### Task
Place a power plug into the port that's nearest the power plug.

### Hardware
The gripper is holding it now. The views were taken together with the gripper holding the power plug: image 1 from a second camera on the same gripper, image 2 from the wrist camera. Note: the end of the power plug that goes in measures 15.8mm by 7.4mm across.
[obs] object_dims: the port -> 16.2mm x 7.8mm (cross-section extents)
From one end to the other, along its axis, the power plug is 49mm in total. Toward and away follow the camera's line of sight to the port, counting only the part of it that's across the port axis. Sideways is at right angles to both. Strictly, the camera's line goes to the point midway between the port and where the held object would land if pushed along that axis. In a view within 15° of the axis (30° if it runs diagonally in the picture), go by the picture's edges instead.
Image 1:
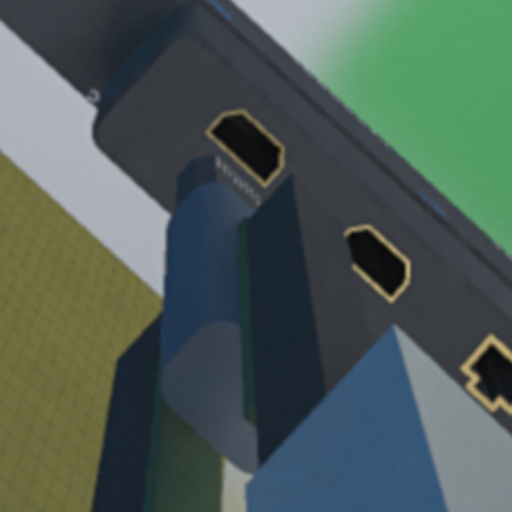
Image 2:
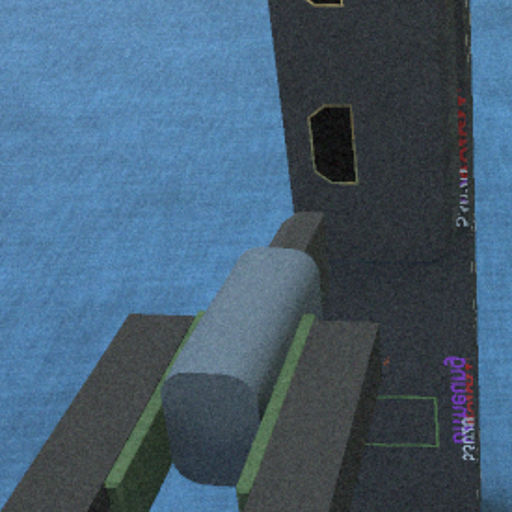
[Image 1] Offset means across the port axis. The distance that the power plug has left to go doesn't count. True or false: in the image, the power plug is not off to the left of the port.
False
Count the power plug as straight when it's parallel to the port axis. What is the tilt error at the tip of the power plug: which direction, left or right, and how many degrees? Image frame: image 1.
Left, 2.3°
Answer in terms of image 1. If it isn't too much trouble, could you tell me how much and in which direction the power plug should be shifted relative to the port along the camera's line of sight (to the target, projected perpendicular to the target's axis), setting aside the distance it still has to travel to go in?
5 mm away from the camera
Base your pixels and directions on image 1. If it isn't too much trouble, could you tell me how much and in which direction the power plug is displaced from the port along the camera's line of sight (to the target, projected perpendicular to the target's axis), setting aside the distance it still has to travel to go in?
5 mm toward the camera
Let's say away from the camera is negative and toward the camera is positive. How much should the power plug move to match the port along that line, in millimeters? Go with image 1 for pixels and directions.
-5 mm
